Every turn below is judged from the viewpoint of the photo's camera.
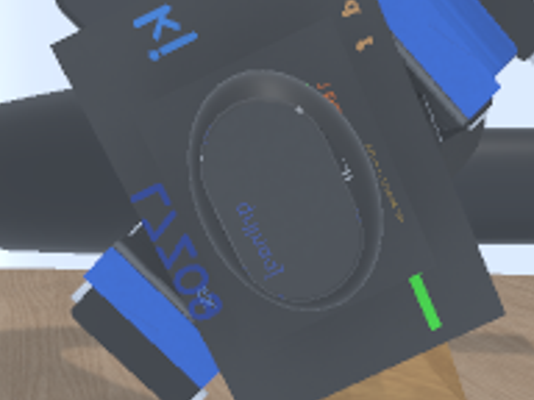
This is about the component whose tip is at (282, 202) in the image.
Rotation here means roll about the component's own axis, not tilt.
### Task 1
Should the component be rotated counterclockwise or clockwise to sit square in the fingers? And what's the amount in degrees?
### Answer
Counterclockwise, 20°

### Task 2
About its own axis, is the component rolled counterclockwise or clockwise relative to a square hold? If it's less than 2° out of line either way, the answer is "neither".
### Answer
Clockwise
